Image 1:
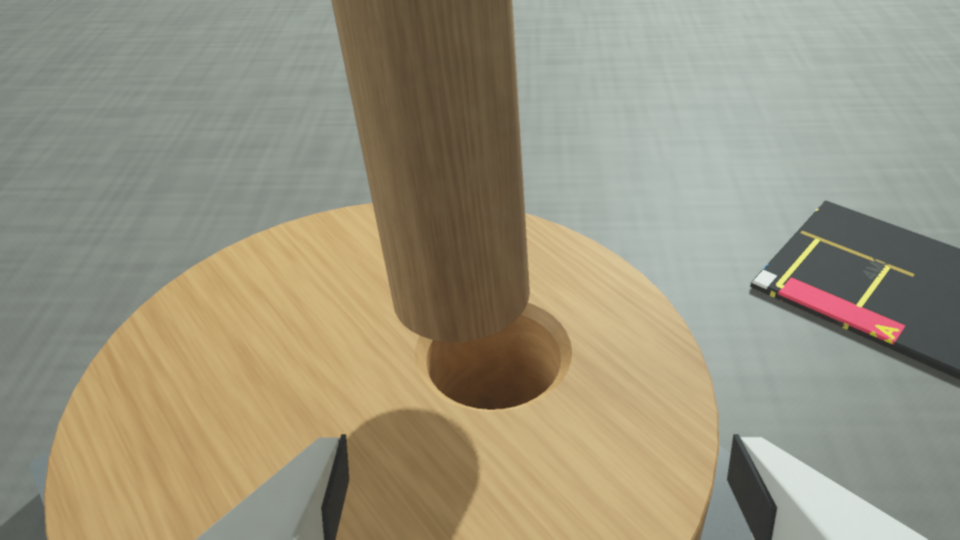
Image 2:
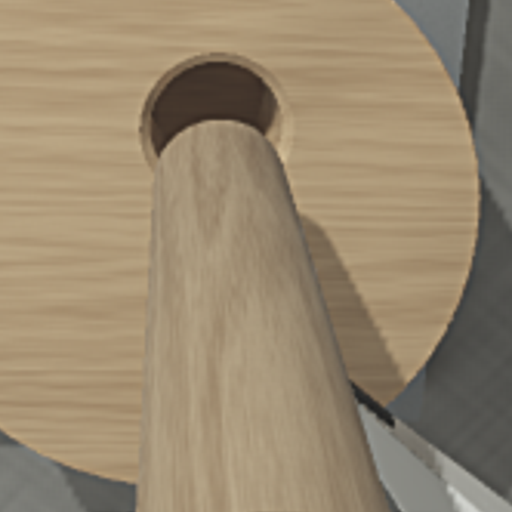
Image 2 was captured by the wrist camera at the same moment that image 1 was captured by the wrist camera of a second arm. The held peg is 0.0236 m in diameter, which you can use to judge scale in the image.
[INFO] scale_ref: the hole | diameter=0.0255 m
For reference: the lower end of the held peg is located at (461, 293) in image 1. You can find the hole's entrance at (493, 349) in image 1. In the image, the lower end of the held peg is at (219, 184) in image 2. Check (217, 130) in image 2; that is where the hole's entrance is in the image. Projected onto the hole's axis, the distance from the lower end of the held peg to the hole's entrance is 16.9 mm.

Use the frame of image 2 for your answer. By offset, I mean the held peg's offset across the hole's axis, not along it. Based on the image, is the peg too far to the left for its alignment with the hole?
Yes
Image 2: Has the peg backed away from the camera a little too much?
Yes
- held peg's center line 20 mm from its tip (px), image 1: (448, 197)
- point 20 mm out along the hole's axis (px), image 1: (489, 268)
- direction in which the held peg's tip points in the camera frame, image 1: [0.09, 0.78, 0.62]
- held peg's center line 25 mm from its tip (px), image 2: (225, 233)
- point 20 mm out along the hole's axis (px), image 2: (226, 158)
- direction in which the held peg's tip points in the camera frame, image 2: [0.00, -0.37, 0.93]
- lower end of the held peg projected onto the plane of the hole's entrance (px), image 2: (212, 159)
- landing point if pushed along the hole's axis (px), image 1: (466, 361)
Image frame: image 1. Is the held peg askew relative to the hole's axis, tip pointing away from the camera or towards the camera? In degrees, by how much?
1° towards
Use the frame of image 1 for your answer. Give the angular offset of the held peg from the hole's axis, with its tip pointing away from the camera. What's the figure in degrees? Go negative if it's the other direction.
-1
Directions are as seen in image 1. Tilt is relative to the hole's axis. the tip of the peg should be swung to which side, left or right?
left
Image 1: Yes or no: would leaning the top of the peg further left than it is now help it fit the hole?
no
